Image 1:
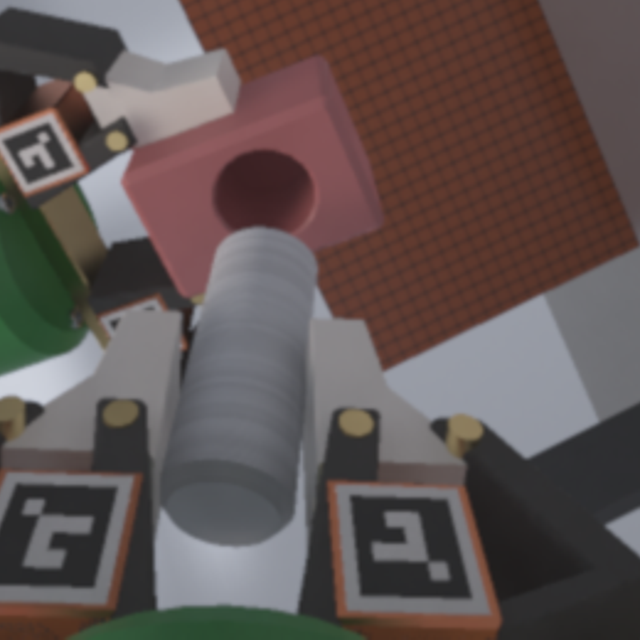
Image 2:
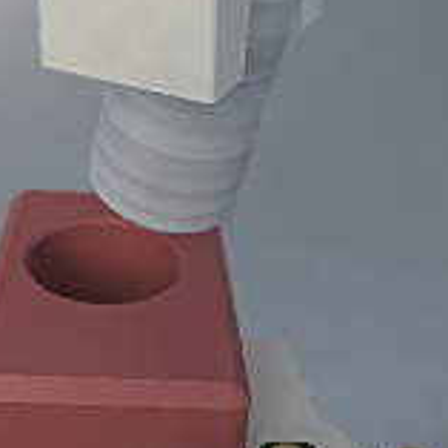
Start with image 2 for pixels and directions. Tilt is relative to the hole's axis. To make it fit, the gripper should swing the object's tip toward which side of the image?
Right

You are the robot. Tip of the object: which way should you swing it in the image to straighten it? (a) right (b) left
a

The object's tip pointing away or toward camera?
away

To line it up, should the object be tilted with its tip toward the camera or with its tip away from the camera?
Tilt it 11° with its tip toward the camera.

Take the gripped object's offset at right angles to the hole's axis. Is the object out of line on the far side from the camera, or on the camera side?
On the camera side, 2.3 mm.

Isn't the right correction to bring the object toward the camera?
No

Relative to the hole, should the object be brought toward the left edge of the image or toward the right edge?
It should be brought toward the left edge.
